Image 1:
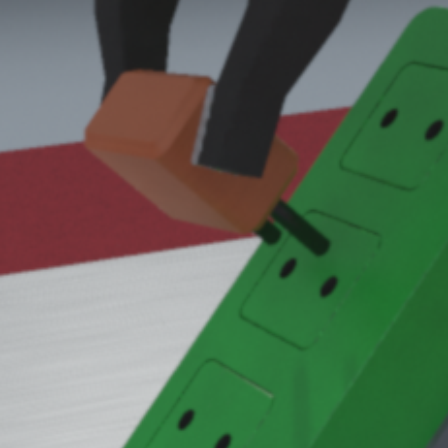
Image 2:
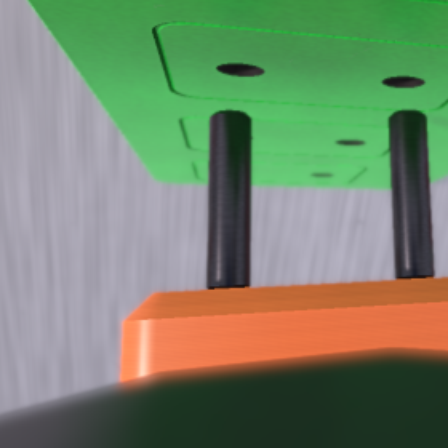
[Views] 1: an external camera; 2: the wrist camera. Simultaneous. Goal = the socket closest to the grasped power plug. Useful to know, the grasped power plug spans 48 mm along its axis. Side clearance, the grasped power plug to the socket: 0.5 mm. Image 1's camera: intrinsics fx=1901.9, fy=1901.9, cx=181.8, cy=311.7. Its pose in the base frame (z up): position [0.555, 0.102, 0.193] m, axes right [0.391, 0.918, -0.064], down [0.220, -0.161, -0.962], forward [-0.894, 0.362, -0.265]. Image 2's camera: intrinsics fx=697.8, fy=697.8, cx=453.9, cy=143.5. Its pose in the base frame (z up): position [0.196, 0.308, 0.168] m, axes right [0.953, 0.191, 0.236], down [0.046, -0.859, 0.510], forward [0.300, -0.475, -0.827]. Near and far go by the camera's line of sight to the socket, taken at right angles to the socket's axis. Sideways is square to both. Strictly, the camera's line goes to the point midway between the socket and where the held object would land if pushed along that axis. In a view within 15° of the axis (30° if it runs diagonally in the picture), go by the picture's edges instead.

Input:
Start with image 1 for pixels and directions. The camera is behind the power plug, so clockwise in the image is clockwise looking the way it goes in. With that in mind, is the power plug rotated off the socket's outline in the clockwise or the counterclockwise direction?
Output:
It's rotated off in the counterclockwise direction.
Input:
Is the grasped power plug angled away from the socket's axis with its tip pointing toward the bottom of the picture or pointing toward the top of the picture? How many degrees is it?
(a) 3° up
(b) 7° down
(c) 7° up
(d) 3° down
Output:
d
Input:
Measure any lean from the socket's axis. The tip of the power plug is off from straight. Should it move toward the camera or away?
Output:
toward
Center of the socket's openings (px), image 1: (307,277)
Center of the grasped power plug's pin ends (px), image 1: (299,244)
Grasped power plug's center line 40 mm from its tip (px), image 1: (167,131)
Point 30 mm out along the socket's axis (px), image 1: (204,200)
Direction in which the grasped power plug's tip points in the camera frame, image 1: [0.69, 0.55, 0.47]
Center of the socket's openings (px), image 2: (324,76)
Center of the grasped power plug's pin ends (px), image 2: (321,113)
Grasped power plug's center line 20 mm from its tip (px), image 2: (324,300)
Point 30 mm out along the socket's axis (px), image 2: (318,340)
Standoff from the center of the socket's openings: 5.7 mm
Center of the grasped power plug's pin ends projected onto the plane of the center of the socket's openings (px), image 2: (322,64)
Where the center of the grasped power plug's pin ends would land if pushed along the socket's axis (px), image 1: (318,258)
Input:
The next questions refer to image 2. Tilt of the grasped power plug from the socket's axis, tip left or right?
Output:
Left
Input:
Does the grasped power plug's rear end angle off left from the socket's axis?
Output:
No
